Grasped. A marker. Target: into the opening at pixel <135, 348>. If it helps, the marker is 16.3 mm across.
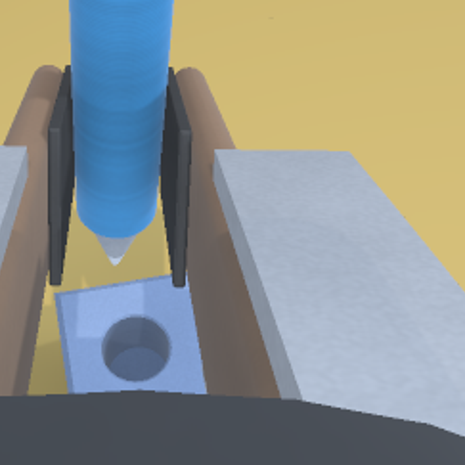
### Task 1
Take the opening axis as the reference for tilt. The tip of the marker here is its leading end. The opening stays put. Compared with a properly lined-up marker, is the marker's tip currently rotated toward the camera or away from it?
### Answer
The tip is rotated 9.3° toward the camera.
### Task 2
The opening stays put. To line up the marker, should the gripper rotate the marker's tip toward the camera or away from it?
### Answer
Rotate the tip 9.3° away from the camera.
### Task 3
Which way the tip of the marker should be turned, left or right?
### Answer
It should be turned to the right.
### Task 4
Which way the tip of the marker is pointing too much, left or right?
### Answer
It points too much to the left.
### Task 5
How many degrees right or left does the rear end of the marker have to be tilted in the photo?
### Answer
4.8° left.
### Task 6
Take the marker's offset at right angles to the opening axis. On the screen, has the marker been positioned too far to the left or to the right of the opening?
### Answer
It has been positioned too far to the left.
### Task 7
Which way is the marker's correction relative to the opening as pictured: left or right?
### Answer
Right
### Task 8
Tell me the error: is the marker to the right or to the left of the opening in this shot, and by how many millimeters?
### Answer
To the left, 2 millimeters
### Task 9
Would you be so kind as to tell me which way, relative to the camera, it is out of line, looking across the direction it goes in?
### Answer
Away from the camera
